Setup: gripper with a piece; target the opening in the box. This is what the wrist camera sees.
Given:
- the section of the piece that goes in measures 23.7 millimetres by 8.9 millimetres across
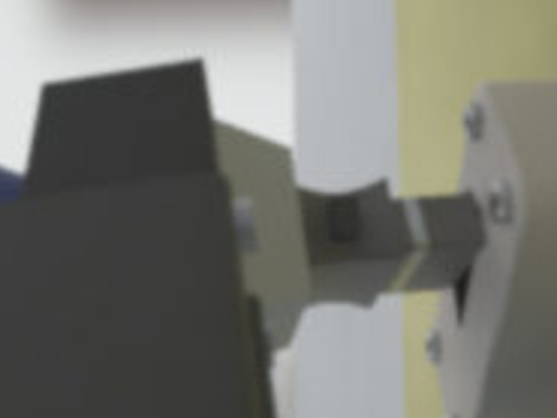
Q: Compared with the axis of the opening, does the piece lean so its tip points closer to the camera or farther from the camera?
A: farther

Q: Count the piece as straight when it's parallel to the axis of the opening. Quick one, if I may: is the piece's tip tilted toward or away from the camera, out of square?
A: Away

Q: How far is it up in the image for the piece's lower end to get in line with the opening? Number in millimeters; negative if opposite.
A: -2.1

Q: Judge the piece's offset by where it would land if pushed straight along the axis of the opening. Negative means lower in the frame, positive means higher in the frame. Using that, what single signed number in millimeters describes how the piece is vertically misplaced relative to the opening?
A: +2.1 mm

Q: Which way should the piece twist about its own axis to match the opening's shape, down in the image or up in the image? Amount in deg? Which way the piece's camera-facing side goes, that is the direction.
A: 27.7 degrees up
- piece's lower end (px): x=461, y=241
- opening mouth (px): x=465, y=255
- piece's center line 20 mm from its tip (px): x=328, y=251
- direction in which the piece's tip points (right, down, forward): [1.00, -0.08, -0.04]

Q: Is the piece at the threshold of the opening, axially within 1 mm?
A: yes
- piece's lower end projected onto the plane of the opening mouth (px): x=468, y=241
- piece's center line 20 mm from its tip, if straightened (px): x=326, y=241
